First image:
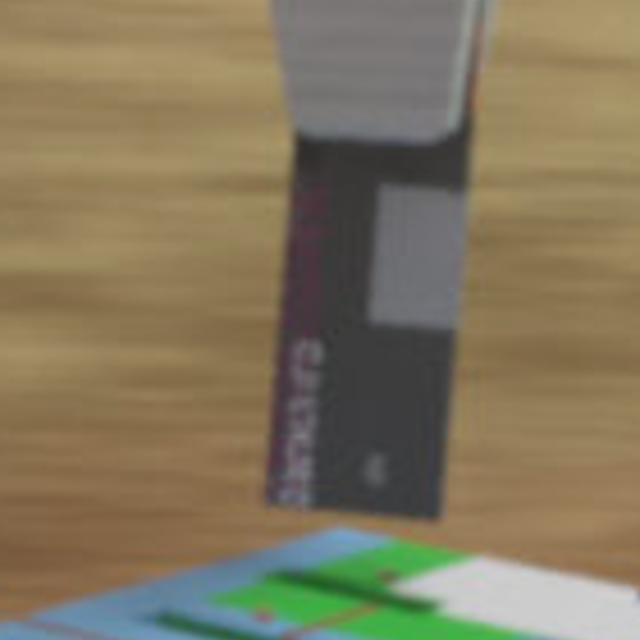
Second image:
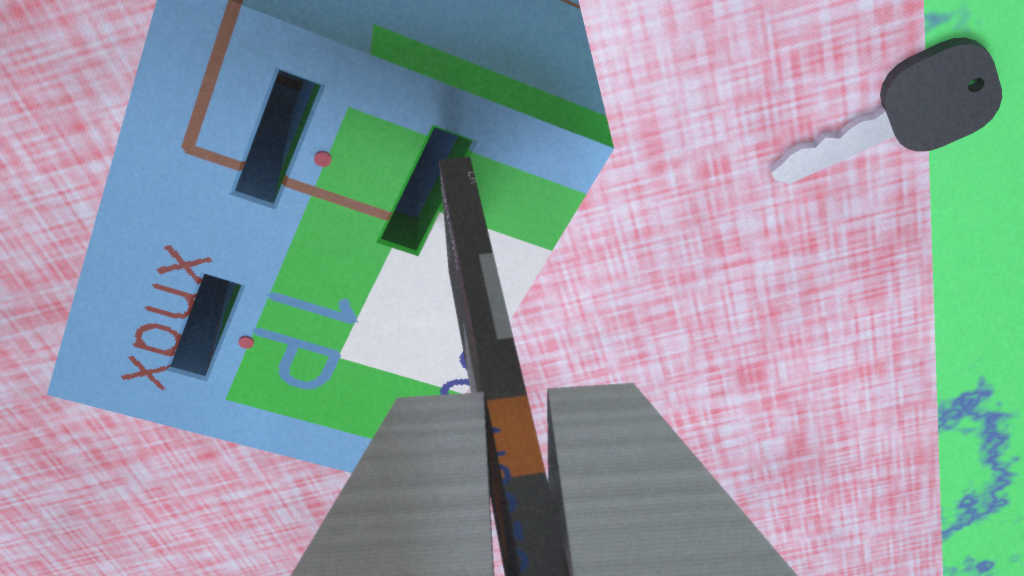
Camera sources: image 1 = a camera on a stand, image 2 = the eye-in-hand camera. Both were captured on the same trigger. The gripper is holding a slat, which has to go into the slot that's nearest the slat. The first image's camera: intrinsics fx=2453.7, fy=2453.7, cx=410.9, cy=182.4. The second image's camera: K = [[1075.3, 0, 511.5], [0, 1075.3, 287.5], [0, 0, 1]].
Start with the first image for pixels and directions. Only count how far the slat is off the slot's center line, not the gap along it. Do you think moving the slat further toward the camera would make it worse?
No

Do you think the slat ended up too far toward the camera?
No

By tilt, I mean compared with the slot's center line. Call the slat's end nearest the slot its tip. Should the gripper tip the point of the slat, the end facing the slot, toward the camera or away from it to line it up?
Away from it

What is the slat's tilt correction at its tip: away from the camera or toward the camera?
The tip needs 6° away from the camera.

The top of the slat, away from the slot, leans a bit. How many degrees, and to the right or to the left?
2° to the right

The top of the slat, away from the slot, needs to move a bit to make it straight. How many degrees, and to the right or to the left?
2° to the left

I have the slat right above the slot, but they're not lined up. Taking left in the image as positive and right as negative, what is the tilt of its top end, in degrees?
-2°
